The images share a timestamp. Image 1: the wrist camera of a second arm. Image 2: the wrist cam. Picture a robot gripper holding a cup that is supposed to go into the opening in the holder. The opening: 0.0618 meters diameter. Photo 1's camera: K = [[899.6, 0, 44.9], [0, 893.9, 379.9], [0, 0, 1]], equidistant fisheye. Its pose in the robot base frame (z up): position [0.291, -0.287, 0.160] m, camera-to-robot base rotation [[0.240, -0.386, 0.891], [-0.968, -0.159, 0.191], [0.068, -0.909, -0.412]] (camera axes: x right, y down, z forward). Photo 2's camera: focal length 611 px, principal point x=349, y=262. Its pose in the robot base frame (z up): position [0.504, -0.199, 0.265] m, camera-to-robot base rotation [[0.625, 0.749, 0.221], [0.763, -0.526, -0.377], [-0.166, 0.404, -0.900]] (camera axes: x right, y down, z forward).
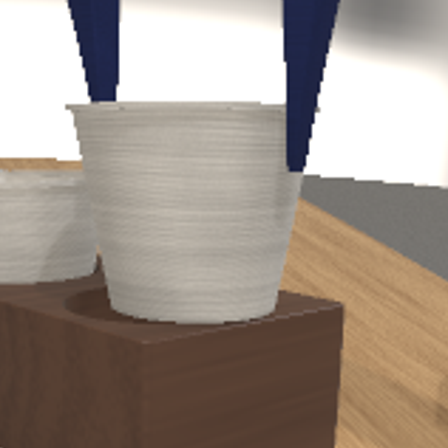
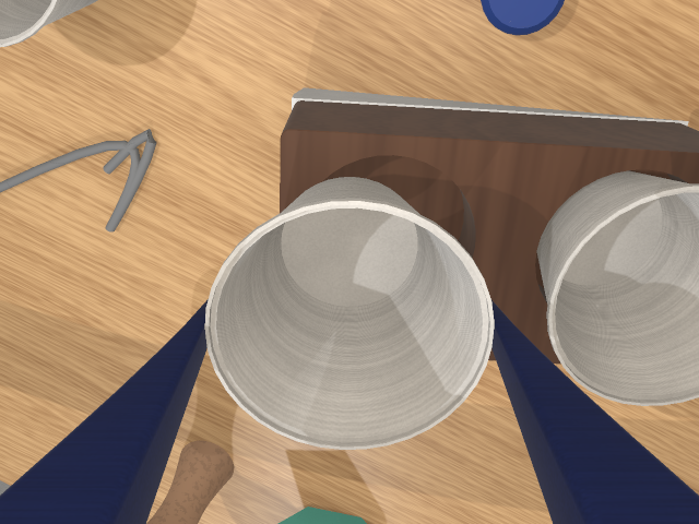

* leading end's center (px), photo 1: x=192, y=304
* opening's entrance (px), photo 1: x=161, y=302
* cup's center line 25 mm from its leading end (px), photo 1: x=193, y=221
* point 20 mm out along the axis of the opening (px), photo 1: x=162, y=238
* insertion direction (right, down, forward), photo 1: [0.02, 0.96, 0.28]
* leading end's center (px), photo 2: x=349, y=245
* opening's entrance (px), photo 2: x=386, y=242
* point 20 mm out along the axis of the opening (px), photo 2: x=389, y=267
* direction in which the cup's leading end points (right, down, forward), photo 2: [0.00, -0.42, 0.91]
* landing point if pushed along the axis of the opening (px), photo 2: x=349, y=244
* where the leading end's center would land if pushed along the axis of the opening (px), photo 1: x=192, y=308
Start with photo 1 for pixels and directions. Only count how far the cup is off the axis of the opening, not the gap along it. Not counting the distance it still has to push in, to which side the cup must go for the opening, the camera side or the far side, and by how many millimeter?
To the far side, 8.6 mm.
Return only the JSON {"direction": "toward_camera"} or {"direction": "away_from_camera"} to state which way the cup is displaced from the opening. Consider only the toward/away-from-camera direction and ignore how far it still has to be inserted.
{"direction": "toward_camera"}
